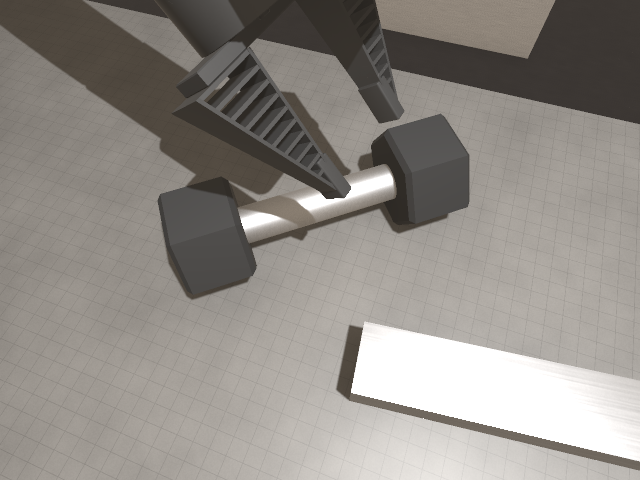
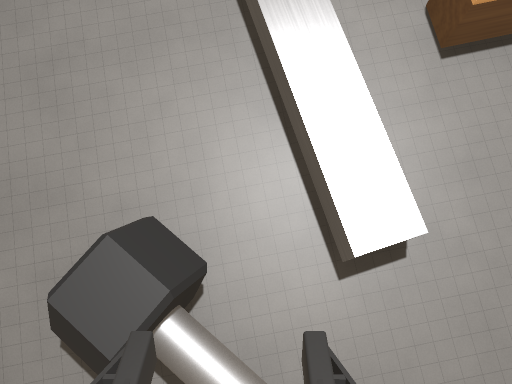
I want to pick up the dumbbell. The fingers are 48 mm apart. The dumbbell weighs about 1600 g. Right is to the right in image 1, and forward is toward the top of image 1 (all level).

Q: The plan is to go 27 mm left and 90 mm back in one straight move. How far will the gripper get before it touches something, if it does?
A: All the way
